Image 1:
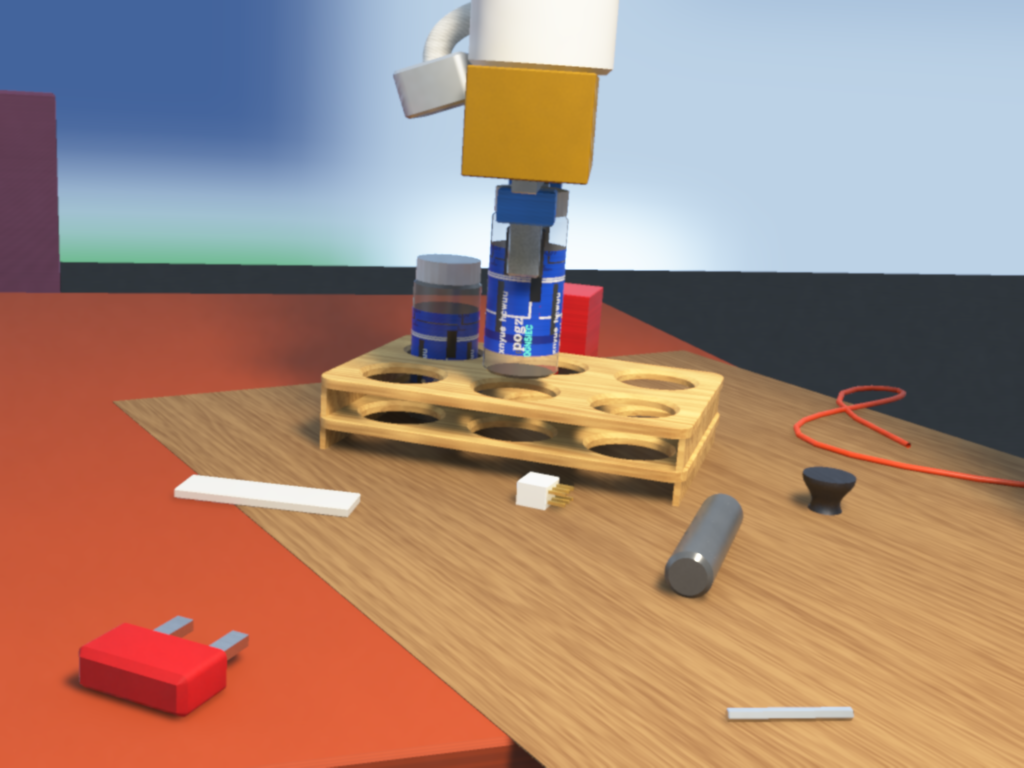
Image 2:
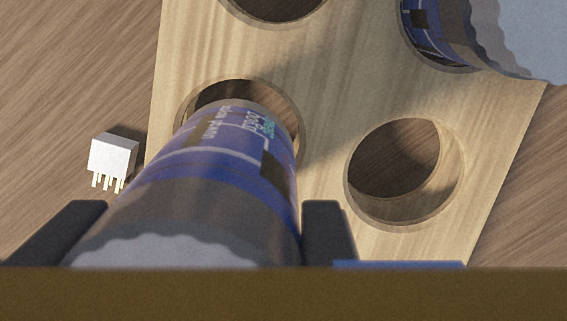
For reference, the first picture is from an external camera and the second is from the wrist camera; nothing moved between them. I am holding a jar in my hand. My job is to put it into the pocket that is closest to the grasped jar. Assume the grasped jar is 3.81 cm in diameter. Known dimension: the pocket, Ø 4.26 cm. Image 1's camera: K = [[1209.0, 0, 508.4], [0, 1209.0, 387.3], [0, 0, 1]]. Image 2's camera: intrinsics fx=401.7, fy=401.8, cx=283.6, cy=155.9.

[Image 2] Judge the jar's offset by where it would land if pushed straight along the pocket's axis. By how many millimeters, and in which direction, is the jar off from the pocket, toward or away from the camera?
1.7 mm away from the camera
